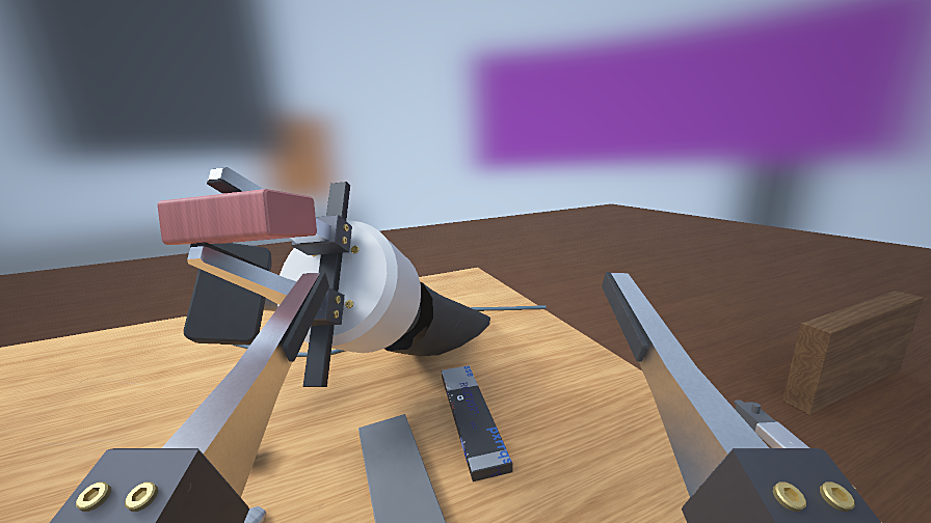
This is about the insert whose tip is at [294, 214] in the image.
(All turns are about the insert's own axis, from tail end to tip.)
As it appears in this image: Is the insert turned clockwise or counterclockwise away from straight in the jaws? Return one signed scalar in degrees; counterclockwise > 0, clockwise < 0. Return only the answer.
23

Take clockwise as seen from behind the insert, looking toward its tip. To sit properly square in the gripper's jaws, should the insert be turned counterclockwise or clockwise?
counterclockwise

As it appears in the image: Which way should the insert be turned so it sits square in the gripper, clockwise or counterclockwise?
clockwise
